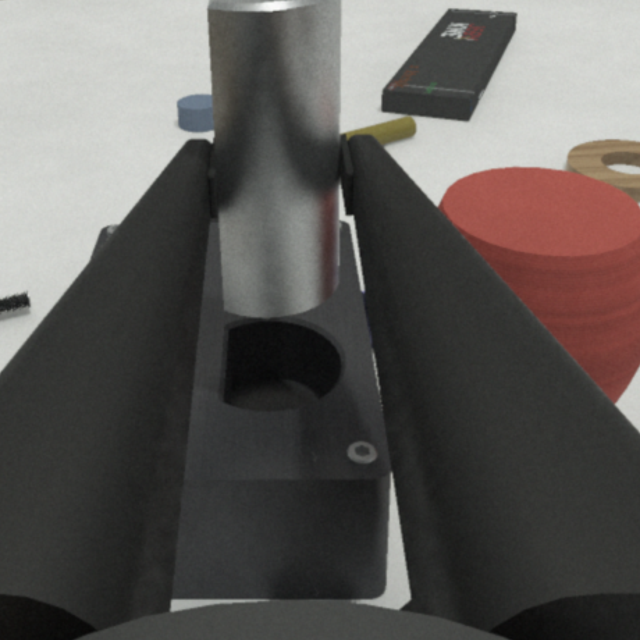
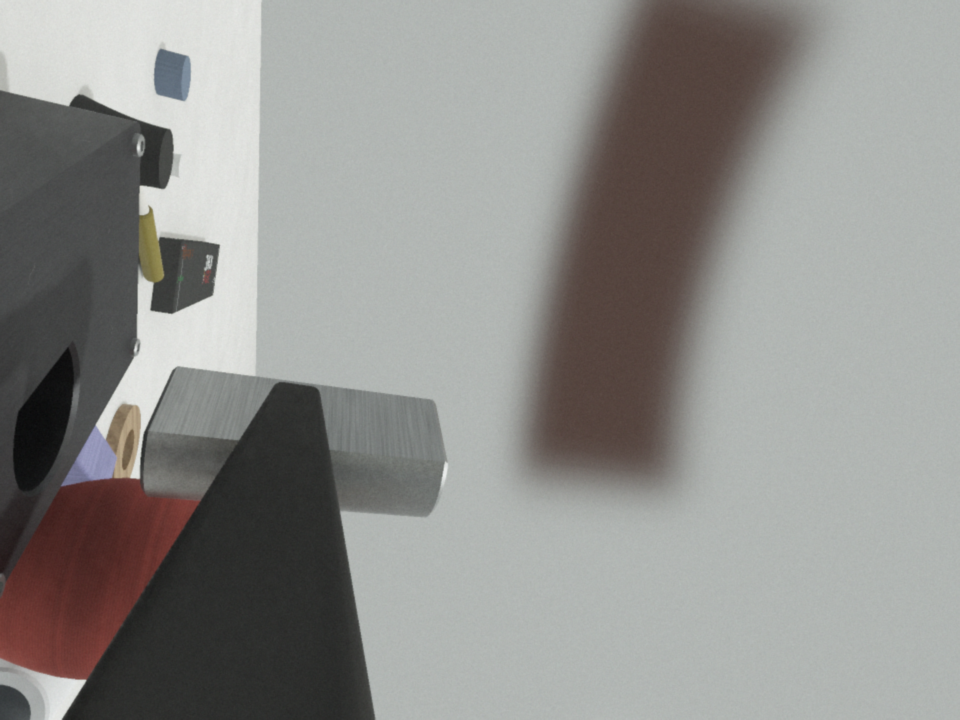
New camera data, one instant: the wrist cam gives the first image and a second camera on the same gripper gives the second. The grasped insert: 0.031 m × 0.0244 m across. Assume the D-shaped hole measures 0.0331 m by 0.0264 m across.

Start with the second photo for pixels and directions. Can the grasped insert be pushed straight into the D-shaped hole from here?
Yes. It's lined up and straight, so push it straight in.
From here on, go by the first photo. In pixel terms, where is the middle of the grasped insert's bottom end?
(267, 280)
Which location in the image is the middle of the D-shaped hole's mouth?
(268, 359)
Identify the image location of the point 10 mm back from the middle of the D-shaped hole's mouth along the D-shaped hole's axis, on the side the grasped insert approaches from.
(267, 323)
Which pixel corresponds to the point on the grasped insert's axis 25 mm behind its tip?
(264, 177)
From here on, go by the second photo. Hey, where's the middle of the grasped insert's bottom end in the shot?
(157, 427)
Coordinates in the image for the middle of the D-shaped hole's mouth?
(50, 414)
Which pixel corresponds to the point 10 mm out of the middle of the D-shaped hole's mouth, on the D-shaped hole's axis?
(102, 420)
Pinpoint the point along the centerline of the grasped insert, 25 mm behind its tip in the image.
(272, 439)
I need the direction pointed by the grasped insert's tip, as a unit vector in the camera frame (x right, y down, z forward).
[-0.95, -0.15, -0.29]
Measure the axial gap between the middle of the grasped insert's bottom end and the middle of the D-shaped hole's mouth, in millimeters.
21.3
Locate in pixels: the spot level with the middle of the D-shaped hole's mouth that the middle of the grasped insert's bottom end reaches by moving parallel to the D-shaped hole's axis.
(50, 415)
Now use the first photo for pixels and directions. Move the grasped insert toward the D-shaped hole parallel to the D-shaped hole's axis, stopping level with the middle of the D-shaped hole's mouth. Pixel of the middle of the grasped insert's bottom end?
(270, 359)
